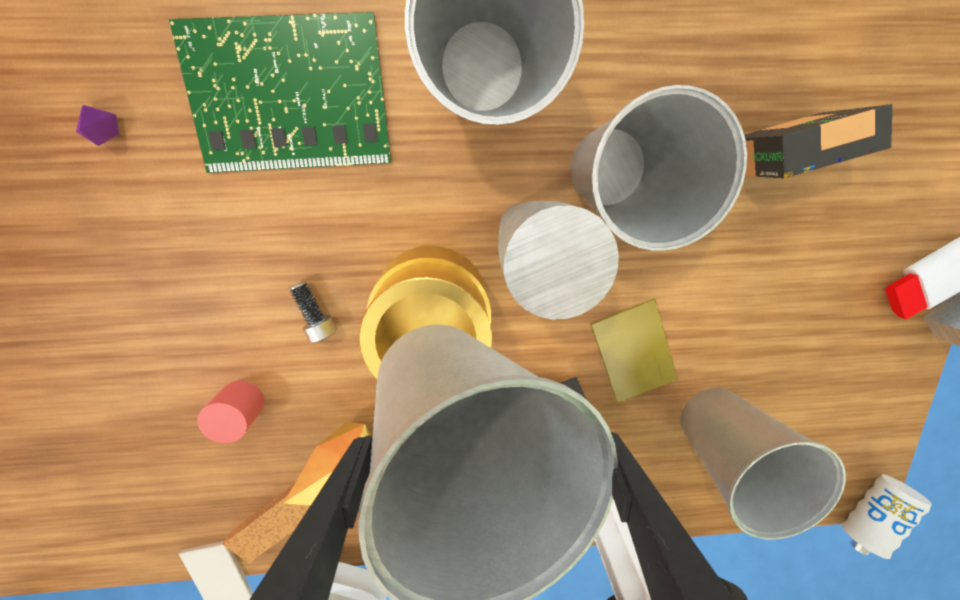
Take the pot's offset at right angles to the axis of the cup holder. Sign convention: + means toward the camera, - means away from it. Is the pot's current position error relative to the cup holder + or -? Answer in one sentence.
The error is +.
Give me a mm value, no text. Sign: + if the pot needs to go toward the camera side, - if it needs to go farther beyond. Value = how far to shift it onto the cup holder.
-1
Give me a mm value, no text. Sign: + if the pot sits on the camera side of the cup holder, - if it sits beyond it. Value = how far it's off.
1
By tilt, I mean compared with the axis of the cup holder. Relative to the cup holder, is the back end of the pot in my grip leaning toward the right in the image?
Yes
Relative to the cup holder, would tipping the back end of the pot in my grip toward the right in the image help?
No
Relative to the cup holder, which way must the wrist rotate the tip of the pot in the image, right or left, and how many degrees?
Right, 14 degrees
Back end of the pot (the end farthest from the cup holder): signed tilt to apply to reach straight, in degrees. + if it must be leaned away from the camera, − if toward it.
5°
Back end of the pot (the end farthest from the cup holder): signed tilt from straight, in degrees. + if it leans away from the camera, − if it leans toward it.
-5°
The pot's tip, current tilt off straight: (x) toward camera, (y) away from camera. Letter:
y
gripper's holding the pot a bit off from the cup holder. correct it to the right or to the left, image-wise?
to the left
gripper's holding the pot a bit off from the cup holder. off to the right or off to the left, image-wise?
to the right
